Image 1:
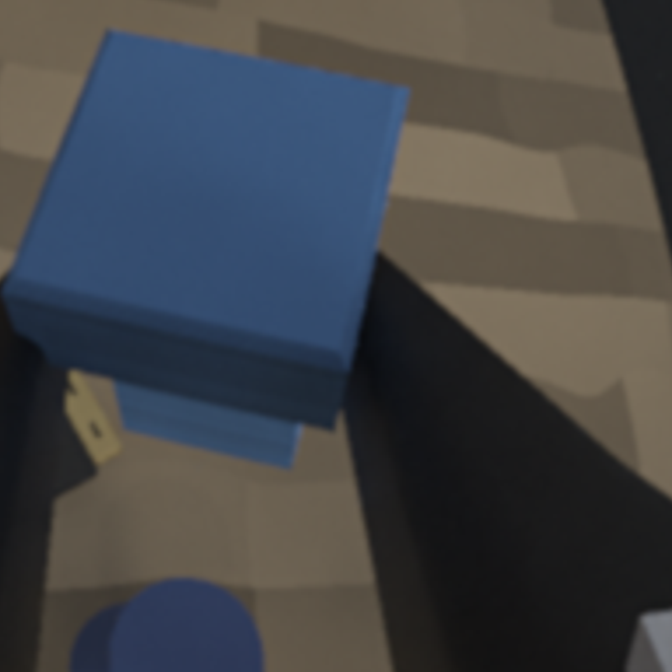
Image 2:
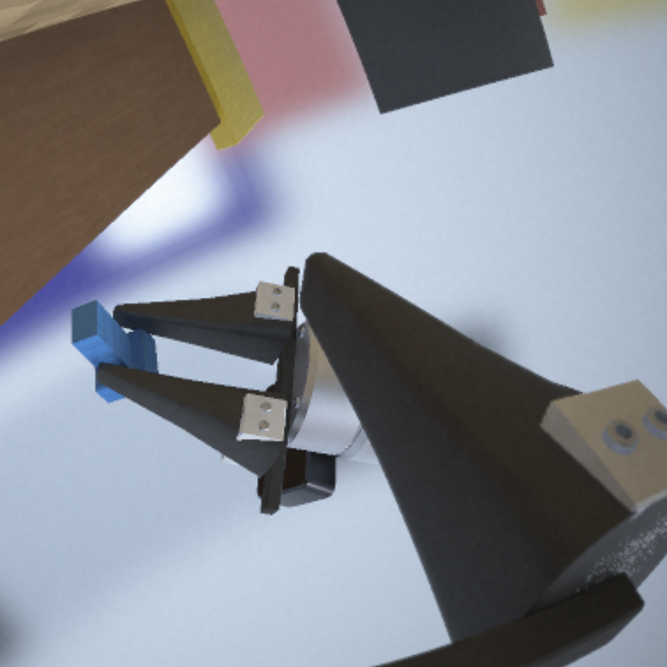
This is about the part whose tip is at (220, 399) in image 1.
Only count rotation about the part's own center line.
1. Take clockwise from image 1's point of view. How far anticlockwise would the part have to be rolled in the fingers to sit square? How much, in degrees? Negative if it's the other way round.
17
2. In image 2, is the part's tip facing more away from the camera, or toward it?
toward
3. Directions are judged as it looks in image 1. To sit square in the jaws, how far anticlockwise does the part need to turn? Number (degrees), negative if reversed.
17
